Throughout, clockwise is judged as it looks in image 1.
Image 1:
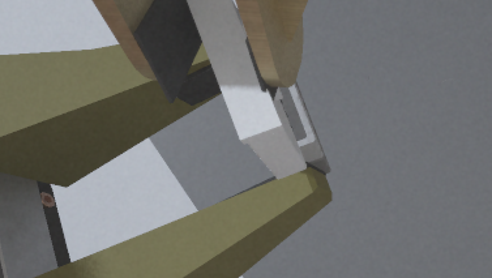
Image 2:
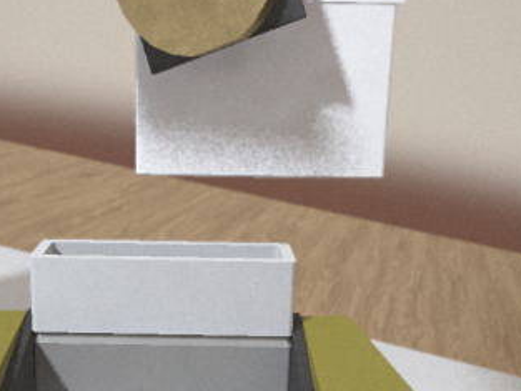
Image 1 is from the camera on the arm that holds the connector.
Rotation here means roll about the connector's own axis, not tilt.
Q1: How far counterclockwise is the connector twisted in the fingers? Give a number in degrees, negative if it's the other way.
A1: 26
